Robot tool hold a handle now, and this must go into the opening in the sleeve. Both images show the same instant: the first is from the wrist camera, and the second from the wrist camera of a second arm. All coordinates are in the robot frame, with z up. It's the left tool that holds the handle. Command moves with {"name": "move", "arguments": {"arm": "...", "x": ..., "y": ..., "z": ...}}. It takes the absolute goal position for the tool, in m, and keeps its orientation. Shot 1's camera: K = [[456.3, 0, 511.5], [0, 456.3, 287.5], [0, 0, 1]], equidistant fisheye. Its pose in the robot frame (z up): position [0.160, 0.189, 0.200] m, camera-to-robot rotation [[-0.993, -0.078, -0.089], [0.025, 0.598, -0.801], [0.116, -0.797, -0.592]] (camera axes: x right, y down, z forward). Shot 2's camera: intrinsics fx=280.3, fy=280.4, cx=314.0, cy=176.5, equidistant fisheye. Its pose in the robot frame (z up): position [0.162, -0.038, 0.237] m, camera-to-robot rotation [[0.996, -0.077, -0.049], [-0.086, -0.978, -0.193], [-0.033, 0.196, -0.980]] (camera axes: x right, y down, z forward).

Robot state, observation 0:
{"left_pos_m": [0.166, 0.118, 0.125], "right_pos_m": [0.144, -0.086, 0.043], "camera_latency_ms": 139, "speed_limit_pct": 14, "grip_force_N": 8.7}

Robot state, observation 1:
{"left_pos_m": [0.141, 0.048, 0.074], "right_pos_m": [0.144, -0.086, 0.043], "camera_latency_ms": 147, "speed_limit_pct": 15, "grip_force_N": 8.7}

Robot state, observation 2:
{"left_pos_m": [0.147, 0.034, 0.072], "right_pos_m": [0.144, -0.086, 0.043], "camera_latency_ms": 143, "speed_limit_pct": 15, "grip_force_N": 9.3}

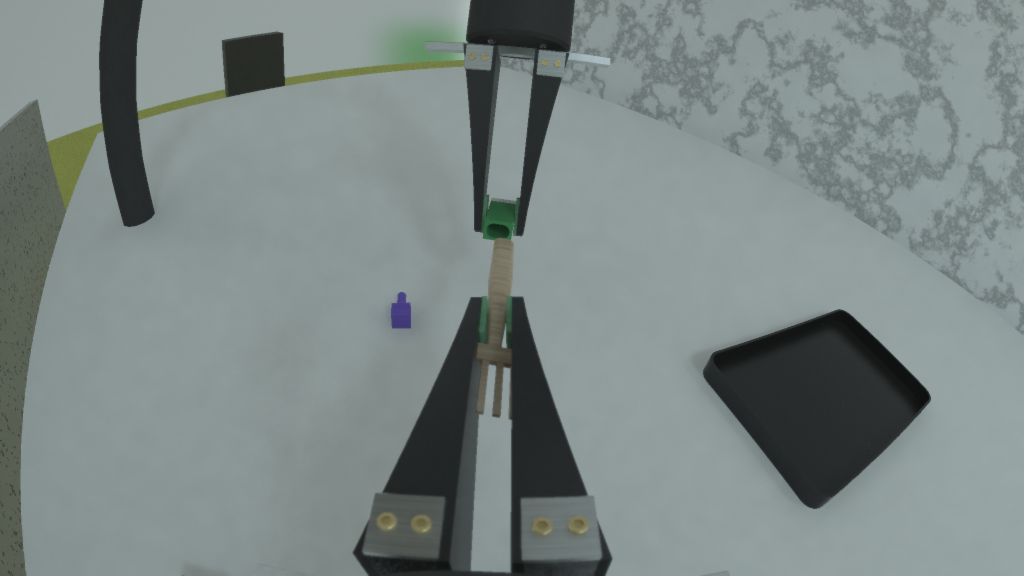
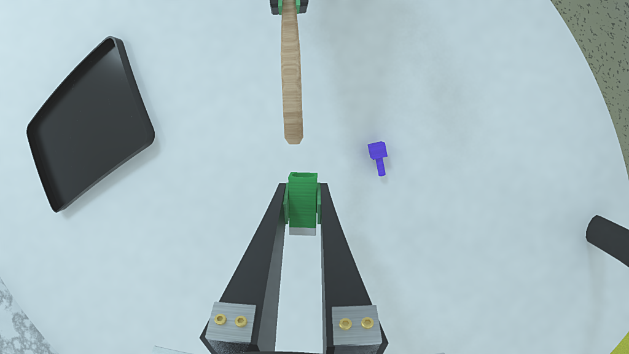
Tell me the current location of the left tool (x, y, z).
[0.147, 0.034, 0.072]
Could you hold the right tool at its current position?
{"name": "move", "arguments": {"arm": "right", "x": 0.144, "y": -0.086, "z": 0.043}}
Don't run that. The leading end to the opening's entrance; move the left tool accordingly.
{"name": "move", "arguments": {"arm": "left", "x": 0.150, "y": 0.012, "z": 0.067}}
